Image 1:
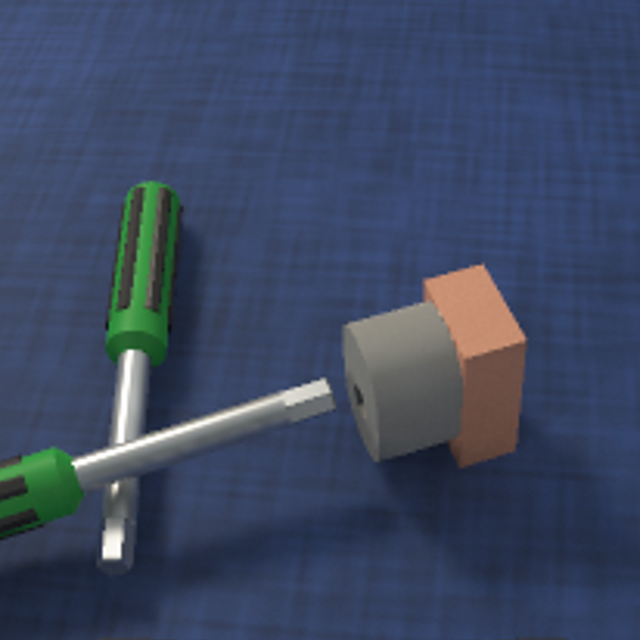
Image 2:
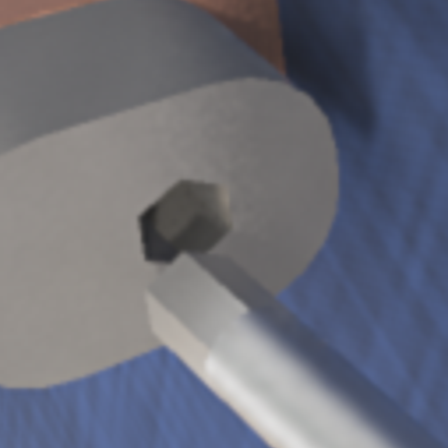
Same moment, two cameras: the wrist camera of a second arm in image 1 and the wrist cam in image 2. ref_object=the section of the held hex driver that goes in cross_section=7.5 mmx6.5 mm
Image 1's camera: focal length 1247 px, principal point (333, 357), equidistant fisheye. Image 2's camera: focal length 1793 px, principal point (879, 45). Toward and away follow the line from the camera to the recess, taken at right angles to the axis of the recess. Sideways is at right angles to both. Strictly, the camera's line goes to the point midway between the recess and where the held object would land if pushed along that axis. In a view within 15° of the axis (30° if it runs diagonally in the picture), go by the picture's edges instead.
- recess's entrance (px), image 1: (360, 402)
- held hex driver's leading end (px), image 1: (331, 394)
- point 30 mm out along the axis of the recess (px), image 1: (221, 442)
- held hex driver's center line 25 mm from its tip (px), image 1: (215, 431)
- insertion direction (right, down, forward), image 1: [0.95, -0.27, 0.16]
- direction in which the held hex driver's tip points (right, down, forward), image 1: [0.95, -0.30, 0.12]
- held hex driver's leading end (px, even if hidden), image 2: (186, 290)
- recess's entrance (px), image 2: (186, 223)
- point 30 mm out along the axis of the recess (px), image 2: (382, 422)
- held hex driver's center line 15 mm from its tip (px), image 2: (292, 386)
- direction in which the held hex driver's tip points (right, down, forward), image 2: [-0.72, -0.37, 0.59]
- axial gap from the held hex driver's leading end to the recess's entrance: 5.6 mm
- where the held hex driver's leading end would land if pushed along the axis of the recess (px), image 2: (155, 256)
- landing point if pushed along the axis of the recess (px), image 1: (357, 386)
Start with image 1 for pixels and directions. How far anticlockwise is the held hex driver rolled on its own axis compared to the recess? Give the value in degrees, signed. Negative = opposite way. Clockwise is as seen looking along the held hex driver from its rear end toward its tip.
0.0
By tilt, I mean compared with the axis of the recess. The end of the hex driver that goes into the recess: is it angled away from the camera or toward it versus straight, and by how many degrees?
Toward the camera, 2.6°
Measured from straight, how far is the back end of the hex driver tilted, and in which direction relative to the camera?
2.6°, away from the camera
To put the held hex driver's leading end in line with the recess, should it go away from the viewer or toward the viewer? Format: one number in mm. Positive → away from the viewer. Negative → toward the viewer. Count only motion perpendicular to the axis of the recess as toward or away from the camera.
+1.0
